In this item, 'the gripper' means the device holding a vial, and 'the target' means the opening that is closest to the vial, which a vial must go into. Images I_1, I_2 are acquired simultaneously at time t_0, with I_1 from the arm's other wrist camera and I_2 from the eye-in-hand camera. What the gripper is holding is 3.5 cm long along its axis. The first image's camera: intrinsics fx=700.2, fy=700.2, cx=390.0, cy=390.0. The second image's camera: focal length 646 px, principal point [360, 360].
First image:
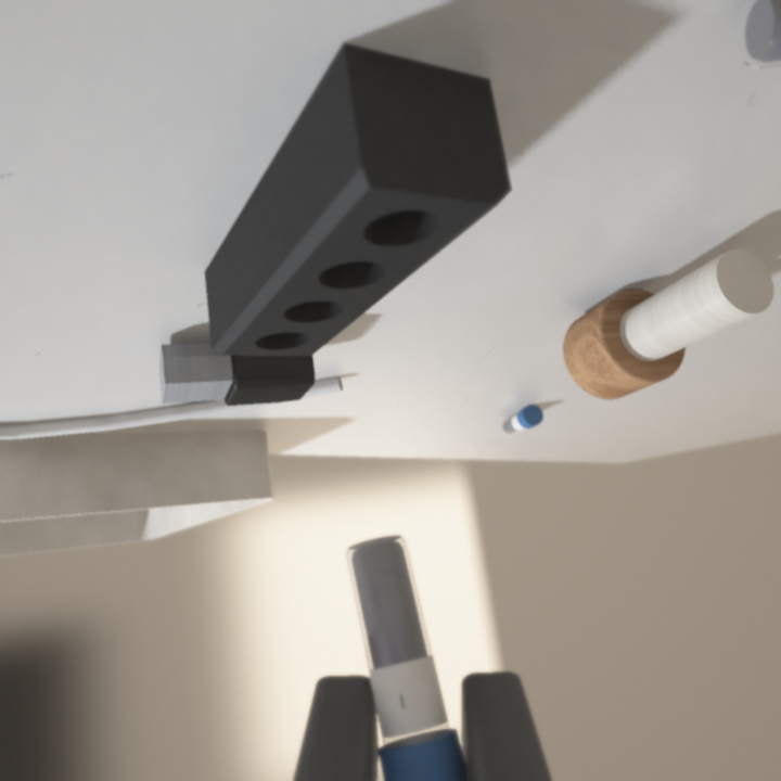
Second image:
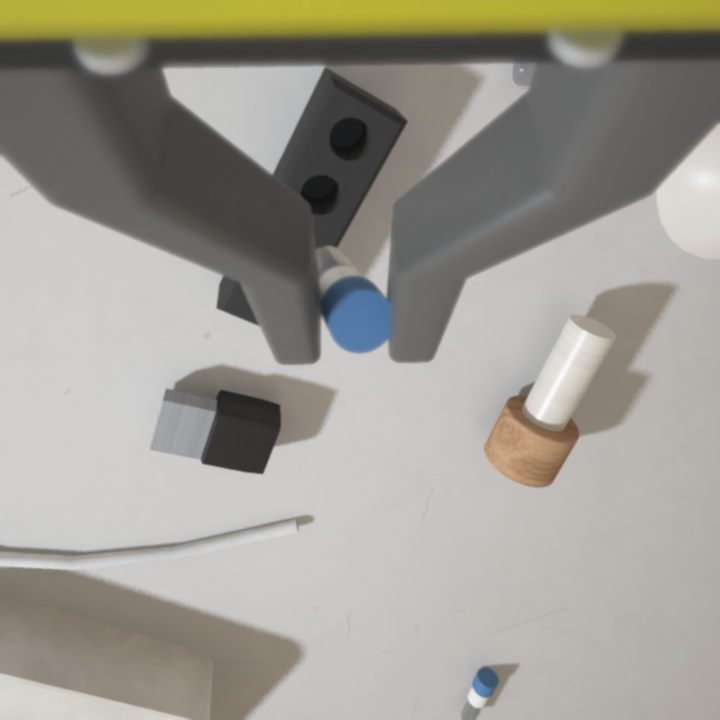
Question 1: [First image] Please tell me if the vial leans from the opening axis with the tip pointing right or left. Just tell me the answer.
Left

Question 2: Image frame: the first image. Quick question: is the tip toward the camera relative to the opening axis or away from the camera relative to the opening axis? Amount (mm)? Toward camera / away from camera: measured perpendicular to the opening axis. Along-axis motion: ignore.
Away, 2.9 mm

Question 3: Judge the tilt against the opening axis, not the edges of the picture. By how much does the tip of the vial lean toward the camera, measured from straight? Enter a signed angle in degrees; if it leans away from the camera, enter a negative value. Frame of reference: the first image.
-7.7°

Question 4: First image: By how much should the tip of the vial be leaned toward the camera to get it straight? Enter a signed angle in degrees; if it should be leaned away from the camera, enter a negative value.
7.7°
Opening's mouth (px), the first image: [352, 275]
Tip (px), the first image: [374, 542]
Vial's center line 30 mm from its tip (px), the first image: [422, 763]
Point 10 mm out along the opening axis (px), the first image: [360, 335]
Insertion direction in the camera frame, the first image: [-0.14, -0.97, 0.22]
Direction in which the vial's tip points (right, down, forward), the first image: [-0.22, -0.91, 0.34]
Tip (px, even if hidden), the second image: [326, 266]
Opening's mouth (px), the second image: [320, 195]
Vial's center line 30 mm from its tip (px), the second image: [355, 311]
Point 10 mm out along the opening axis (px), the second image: [324, 207]
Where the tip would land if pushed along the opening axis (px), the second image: [312, 205]
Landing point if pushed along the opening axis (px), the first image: [339, 284]
